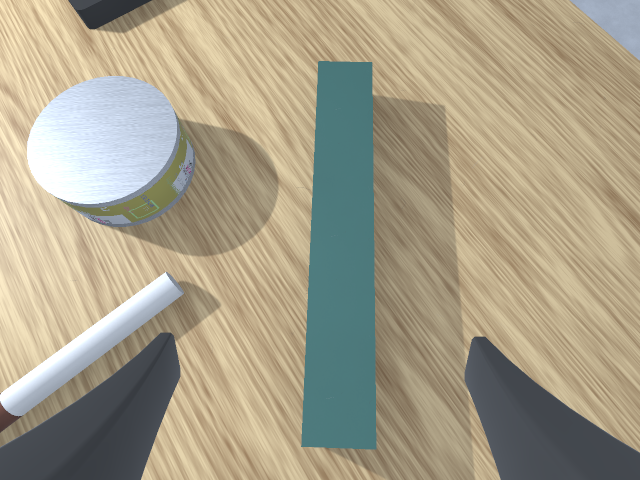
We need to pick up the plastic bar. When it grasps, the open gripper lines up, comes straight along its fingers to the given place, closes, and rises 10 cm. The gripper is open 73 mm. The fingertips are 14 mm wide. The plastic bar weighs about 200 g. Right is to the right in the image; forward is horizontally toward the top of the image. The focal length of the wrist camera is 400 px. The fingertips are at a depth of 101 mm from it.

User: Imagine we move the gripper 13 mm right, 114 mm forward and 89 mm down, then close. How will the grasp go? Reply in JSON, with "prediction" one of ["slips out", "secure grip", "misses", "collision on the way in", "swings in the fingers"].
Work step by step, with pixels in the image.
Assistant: Open fingertips: (279, 148) and (411, 149)
Their height above the table: 38 mm
Way in: clear.
Between the pads: nothing. They close 5 mm short of it.
Answer: {"prediction": "misses"}
